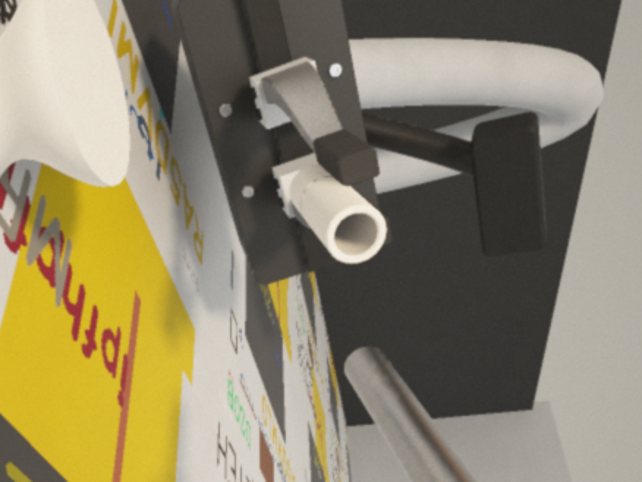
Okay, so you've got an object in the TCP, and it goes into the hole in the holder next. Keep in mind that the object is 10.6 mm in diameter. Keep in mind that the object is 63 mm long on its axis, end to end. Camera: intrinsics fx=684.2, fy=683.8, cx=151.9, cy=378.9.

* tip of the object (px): (364, 364)
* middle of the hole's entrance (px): (356, 235)
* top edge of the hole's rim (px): (359, 213)
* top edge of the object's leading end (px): (368, 346)
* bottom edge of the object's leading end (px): (361, 382)
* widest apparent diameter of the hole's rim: 47 px
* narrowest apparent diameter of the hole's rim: 40 px
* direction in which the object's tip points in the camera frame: [-0.08, -0.52, 0.85]
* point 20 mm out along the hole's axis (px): (381, 262)
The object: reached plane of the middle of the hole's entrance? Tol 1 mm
no
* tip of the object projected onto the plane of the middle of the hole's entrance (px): (352, 344)
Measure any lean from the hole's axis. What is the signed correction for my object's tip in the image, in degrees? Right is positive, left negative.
3°
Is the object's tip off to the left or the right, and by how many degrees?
The left, 3°
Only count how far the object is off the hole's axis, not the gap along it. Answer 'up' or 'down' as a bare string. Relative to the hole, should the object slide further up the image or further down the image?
up
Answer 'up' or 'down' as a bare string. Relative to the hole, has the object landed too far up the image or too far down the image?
down
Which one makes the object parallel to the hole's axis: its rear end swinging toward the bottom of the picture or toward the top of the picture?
up
